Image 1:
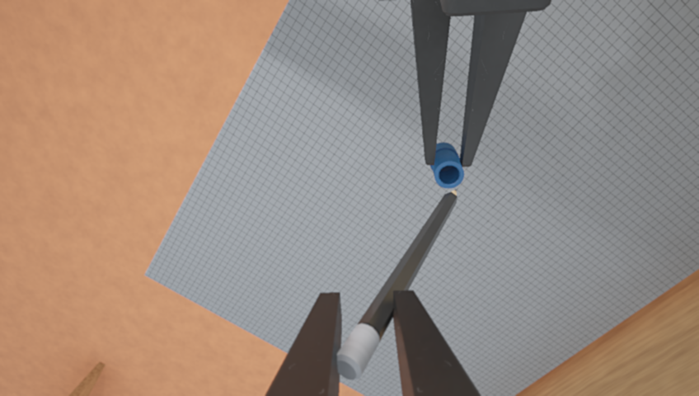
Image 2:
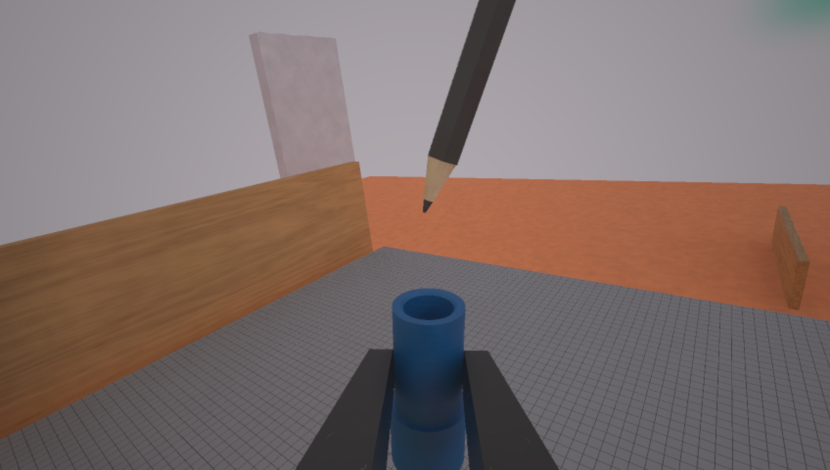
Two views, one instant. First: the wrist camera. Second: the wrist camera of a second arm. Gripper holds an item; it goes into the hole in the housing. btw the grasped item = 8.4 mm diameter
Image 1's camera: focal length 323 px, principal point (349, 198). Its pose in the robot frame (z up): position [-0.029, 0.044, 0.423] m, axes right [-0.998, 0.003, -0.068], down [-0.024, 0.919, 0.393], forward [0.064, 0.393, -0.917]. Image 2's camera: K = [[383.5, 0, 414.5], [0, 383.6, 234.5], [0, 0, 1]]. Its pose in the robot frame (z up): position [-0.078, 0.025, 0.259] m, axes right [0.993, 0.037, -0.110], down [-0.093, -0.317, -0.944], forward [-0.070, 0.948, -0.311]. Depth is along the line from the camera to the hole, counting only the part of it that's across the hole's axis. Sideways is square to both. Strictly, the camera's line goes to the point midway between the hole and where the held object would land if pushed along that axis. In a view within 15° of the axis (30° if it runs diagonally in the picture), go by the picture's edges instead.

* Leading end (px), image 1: (455, 190)
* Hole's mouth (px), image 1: (449, 175)
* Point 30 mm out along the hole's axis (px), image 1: (454, 190)
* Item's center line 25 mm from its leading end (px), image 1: (446, 205)
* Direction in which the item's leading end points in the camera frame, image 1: [0.47, -0.36, 0.80]
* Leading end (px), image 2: (424, 212)
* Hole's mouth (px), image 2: (428, 304)
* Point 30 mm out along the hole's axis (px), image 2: (429, 196)
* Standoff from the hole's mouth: 25.5 mm
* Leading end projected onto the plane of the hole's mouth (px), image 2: (424, 302)
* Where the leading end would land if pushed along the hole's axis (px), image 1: (450, 177)

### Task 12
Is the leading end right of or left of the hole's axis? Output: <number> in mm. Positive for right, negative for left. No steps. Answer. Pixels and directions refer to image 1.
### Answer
0.6

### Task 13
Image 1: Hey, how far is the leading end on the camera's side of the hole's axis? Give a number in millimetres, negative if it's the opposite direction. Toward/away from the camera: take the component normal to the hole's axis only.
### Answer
-1.7

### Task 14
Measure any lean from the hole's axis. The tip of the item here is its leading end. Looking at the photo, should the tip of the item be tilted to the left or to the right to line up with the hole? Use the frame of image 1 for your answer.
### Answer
To the left.

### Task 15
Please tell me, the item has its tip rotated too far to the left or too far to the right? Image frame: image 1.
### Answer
Too far to the right.

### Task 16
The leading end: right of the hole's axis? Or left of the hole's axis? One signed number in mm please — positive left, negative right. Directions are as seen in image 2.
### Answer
1.2

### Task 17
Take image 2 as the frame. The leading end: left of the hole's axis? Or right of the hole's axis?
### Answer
Left
